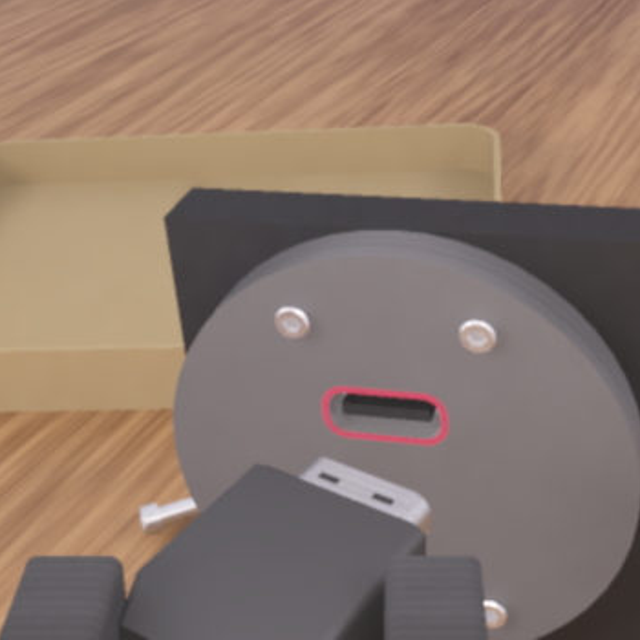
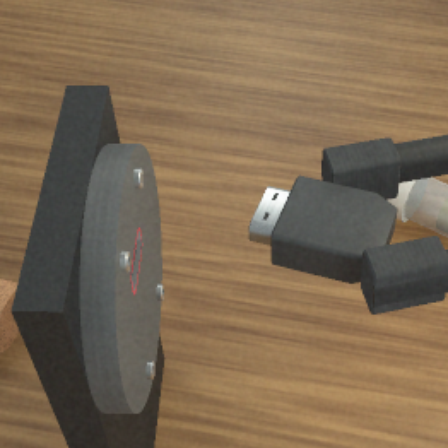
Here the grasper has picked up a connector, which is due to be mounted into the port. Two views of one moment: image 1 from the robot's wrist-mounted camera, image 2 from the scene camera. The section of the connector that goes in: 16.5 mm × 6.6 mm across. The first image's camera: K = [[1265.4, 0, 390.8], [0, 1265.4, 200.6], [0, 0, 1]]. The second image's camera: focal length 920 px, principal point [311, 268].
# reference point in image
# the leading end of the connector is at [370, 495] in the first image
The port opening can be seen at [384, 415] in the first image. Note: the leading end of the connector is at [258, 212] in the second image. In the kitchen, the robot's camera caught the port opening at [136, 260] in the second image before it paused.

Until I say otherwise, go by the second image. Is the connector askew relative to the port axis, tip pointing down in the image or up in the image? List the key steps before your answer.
Tip at [258, 212]
30 mm back along its center line: [374, 240]
If it were straight, that would be at [378, 214]
The difference has a component of 26.3 px down in the image
At about 4.03 px/mm, that's 26.3 / 4.03 = 6.5 mm
Its rear end leans asin(6.5 / 30) = 13° that way, so its tip points up in the image
=> up

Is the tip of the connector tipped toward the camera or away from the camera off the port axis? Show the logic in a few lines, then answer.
If it were straight, the connector would be seen about 87° from end-on
It's seen about 77° from end-on
Its rear end leans 87 - 77 = 10° toward the camera, so its tip points away from the camera
=> away

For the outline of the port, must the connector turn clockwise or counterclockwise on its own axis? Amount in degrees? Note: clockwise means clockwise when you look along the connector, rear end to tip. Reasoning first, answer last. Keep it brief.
Across its tip, its midline runs from [248, 235] to [269, 191]
Matched to the port, that would run from [248, 237] to [269, 189]
So it's rolled about 4° clockwise
=> 4° counterclockwise

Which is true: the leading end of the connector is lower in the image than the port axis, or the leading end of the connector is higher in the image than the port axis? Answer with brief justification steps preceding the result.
Tip at [258, 212], port at [136, 260]
Gap along the axis ≈ 31.1 mm
Pushed straight in, it lands at [134, 211]
Its miss has a component of 49.3 px up in the image
Scale that way ≈ 3.96 px/mm
Offset = 49.3 / 3.96 = 12.4 mm
=> higher

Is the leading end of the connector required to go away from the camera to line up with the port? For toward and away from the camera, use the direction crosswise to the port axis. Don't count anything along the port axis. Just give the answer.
yes
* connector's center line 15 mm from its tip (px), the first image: [297, 573]
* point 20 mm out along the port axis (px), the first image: [345, 502]
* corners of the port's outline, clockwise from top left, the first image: [326, 390], [440, 400], [442, 440], [331, 430]
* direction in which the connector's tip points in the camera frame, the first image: [0.52, -0.39, 0.76]
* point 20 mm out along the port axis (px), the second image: [215, 261]
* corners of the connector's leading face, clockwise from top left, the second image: [269, 181], [269, 200], [248, 244], [247, 226]
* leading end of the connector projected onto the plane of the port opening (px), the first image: [430, 356]

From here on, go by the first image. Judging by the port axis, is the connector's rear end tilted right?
no

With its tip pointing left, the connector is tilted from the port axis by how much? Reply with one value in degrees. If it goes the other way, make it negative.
-15
